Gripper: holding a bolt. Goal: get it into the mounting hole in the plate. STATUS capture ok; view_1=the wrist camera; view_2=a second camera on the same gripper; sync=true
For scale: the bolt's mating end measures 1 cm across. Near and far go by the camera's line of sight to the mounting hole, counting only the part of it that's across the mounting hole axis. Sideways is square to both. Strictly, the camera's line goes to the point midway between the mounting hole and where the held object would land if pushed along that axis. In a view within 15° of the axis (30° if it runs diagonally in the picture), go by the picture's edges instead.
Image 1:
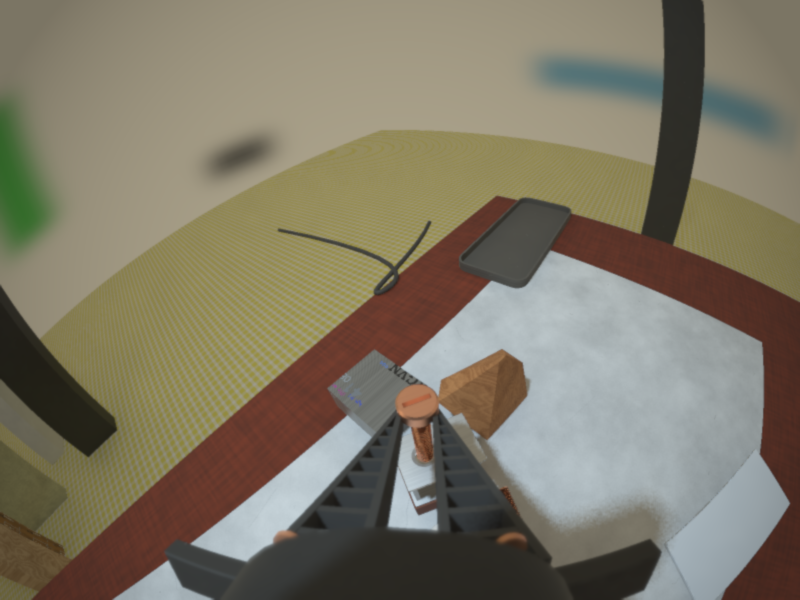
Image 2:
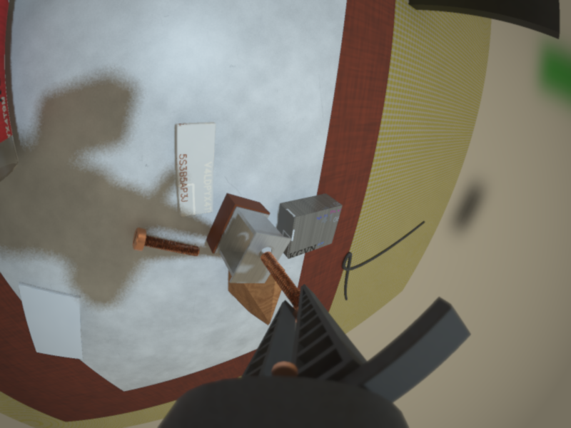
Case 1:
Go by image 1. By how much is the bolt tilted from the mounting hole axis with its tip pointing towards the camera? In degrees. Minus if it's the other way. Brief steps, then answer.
If it were straight, the bolt would be seen about 23° from end-on
It's seen about 23° from end-on
Its tail end leans 23 - 23 = 0°
Answer: 0
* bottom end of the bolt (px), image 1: (425, 455)
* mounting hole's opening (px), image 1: (424, 455)
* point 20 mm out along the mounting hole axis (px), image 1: (421, 441)
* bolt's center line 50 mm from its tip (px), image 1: (418, 413)
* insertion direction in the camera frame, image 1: [0.15, 0.75, 0.64]
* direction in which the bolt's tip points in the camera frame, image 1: [0.12, 0.76, 0.63]
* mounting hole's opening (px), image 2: (265, 253)
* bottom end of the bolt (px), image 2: (265, 255)
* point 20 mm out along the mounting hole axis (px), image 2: (278, 270)
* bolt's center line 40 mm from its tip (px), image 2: (293, 294)
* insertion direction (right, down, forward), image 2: [-0.52, -0.51, 0.68]
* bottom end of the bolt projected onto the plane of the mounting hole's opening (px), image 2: (264, 253)
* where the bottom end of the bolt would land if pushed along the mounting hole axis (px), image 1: (425, 456)
